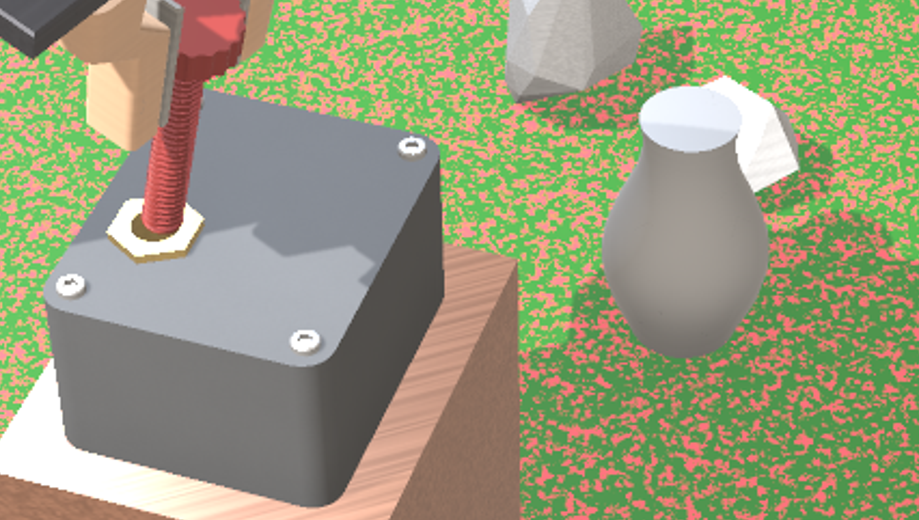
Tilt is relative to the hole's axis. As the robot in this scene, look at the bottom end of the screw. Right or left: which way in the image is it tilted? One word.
left
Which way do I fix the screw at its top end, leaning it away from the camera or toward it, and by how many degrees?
Away from the camera, 9°
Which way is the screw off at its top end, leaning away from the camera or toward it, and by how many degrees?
Toward the camera, 9°
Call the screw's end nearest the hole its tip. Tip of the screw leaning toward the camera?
No
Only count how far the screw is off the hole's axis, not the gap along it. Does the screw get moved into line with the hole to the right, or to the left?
left
